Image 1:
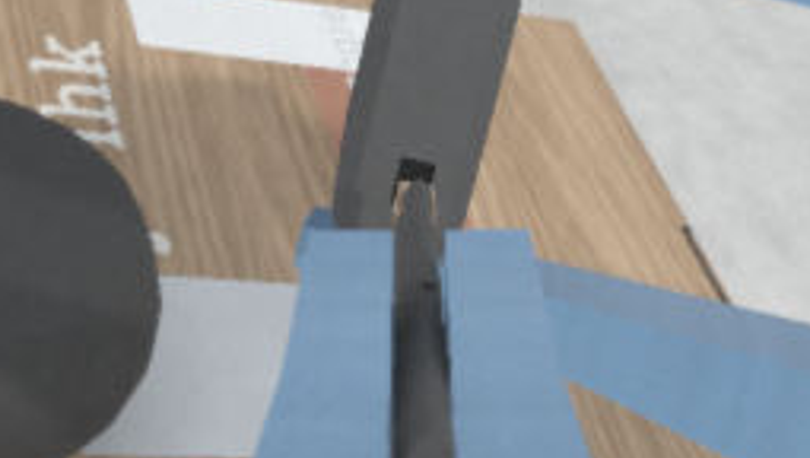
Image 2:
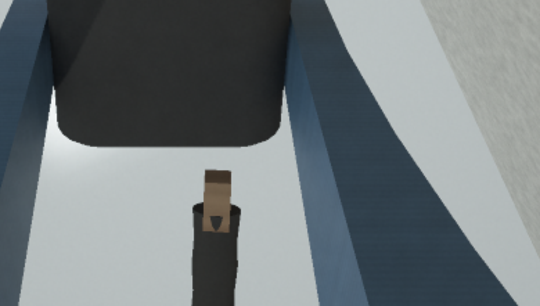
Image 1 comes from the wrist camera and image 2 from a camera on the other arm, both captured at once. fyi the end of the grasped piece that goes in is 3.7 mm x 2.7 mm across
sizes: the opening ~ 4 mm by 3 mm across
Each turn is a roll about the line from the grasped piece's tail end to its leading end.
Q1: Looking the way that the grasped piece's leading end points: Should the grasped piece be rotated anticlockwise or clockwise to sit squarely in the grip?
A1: anticlockwise

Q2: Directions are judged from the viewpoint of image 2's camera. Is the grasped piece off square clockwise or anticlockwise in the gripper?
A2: anticlockwise

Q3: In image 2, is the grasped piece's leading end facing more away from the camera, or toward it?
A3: toward

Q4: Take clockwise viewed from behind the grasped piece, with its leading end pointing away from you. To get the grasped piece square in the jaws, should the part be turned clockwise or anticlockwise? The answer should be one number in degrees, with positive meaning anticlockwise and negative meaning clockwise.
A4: +10

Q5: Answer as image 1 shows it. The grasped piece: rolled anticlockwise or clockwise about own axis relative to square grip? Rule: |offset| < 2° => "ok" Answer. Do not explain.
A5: clockwise
